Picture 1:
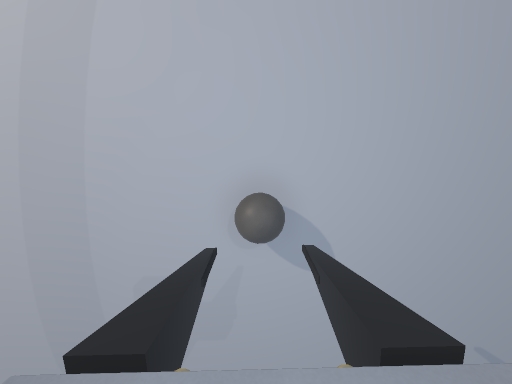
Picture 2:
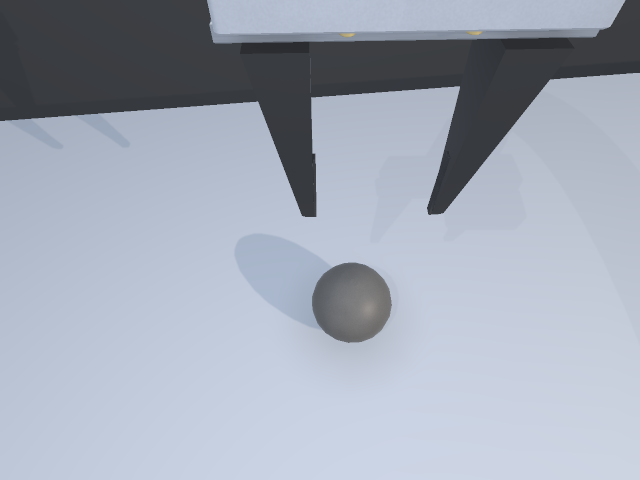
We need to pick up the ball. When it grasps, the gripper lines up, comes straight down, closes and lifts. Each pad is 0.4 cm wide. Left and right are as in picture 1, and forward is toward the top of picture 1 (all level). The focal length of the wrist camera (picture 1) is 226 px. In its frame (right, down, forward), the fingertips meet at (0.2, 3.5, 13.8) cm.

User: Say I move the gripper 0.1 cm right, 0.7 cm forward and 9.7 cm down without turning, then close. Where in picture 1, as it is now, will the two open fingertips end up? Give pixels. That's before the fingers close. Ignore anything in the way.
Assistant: (233, 203) and (284, 202)

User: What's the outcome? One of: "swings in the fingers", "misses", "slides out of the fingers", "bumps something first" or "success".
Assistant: misses
